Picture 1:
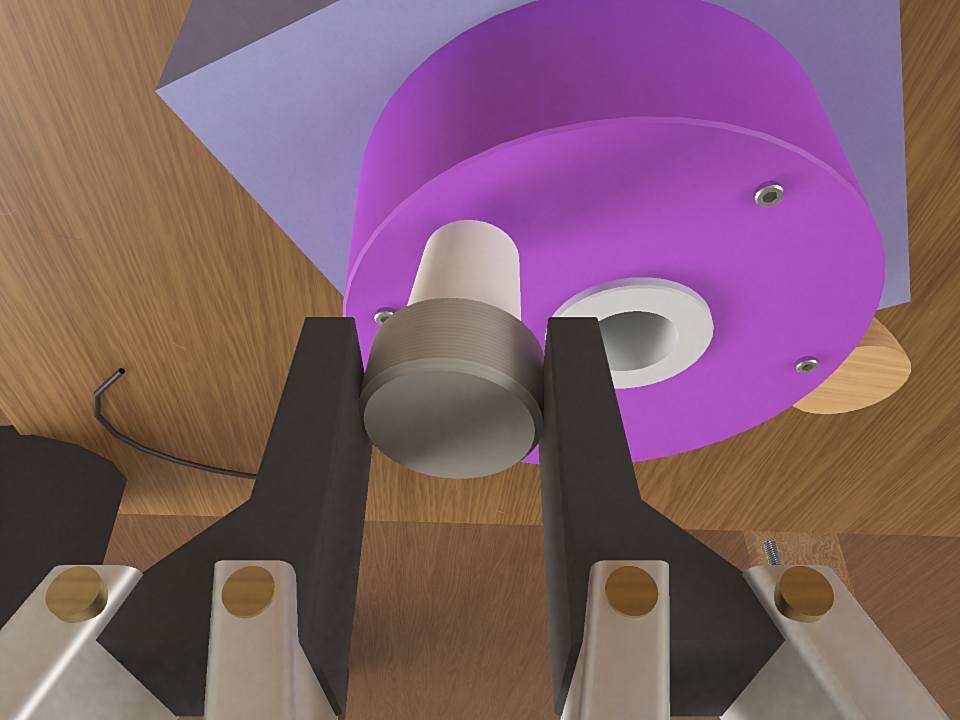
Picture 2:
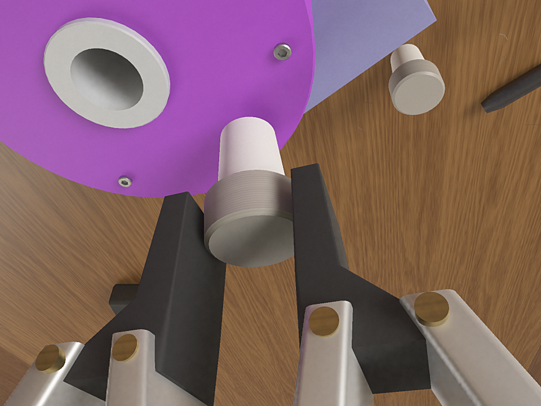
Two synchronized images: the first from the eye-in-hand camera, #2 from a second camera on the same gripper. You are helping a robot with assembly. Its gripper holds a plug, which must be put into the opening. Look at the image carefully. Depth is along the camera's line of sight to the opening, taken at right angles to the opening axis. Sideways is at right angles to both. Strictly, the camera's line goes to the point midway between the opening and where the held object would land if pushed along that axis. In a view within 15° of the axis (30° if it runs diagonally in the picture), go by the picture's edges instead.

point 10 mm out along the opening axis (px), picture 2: (95, 105)
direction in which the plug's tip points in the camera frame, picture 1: [0.08, -0.72, 0.69]
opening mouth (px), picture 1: (629, 342)
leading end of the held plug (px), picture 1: (471, 258)
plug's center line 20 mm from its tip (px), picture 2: (253, 197)

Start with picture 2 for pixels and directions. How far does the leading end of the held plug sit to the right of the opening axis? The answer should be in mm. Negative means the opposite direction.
37.0

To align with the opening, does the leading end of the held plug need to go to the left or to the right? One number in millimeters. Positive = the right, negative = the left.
-37.0
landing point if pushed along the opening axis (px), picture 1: (471, 246)

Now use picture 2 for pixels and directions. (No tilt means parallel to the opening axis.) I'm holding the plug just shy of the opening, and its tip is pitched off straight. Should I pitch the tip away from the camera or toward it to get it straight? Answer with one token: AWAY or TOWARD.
AWAY

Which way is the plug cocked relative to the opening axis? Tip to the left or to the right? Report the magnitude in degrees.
8° left

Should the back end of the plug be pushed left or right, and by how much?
Left, 8°
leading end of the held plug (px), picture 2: (247, 137)

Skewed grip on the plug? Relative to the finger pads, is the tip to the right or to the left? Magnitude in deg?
4° left
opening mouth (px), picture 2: (107, 81)
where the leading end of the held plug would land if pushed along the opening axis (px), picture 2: (248, 131)
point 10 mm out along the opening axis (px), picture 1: (636, 388)

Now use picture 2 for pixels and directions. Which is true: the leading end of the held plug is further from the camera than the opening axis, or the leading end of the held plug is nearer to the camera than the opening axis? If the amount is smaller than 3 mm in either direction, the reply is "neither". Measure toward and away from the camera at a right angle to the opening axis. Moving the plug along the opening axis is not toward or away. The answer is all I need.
neither

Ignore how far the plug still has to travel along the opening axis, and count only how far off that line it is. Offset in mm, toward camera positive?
-1.9 mm

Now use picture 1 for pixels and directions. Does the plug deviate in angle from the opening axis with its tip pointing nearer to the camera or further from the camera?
further

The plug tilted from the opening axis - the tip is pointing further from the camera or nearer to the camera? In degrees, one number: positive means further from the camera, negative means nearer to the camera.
7
